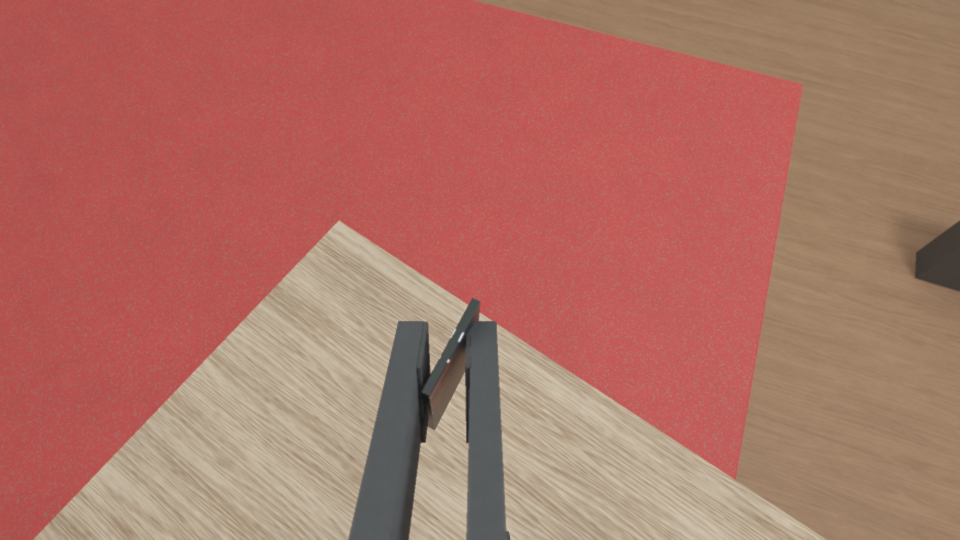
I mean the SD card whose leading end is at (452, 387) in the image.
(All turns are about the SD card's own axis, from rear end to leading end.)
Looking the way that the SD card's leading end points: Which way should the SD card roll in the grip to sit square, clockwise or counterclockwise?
counterclockwise
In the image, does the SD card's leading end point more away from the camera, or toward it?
away
